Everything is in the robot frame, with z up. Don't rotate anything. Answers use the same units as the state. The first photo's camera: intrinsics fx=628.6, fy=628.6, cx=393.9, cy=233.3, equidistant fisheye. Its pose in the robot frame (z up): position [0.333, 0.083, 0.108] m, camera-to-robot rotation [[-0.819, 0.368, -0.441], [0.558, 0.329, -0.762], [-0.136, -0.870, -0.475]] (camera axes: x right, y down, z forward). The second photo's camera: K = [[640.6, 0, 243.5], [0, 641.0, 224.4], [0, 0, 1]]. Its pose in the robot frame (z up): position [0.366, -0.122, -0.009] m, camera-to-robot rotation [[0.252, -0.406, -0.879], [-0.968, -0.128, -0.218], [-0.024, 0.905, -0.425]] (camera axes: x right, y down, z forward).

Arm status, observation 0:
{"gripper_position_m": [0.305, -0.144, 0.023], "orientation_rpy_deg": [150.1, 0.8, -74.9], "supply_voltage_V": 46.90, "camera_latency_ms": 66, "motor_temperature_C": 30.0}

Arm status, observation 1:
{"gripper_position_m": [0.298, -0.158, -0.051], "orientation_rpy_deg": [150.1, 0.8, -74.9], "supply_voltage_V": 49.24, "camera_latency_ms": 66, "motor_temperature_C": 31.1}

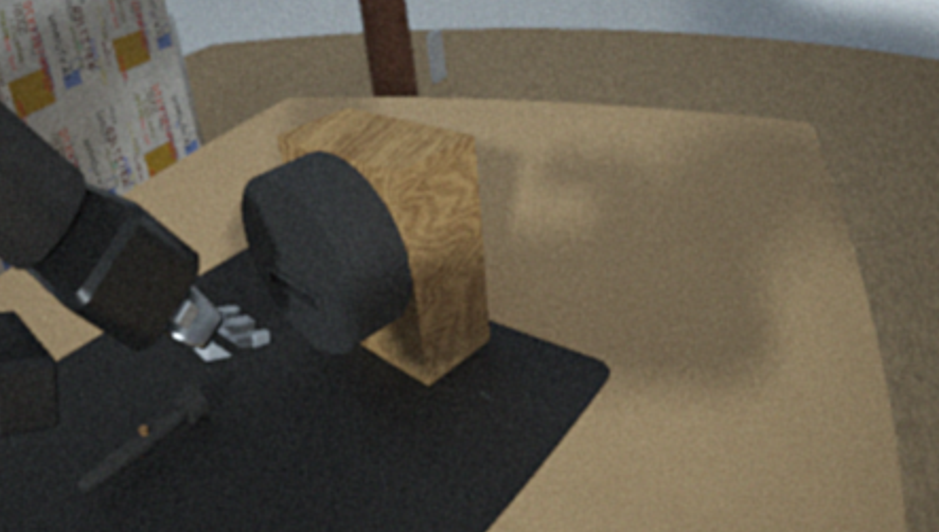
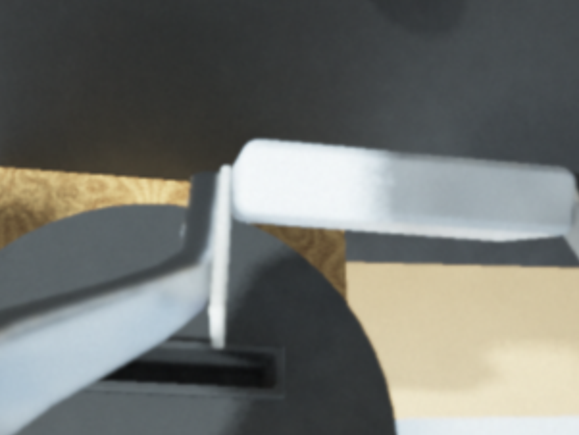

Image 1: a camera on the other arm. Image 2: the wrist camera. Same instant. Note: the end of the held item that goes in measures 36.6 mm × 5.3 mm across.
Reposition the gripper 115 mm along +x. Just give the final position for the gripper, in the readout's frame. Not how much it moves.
[0.413, -0.158, -0.051]
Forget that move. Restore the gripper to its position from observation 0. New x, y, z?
[0.305, -0.144, 0.023]
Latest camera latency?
66 ms
